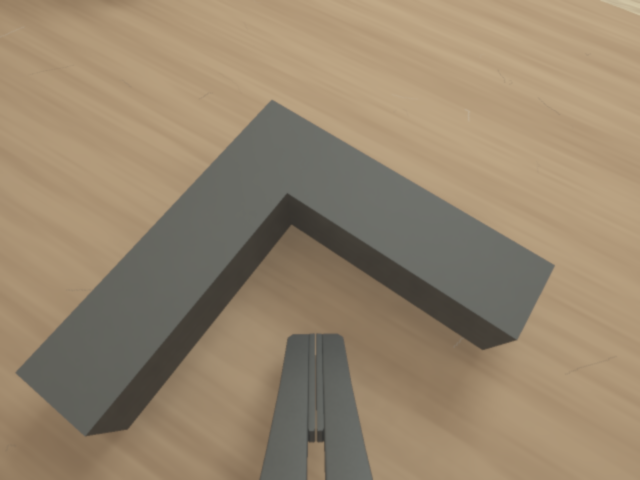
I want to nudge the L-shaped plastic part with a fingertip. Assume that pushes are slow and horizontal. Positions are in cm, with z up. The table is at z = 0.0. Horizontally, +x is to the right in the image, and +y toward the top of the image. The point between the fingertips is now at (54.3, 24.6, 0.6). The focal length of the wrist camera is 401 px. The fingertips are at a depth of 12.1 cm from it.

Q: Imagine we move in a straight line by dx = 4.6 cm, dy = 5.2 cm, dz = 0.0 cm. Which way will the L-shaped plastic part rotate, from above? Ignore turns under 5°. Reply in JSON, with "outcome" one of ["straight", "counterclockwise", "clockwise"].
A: {"outcome": "counterclockwise"}
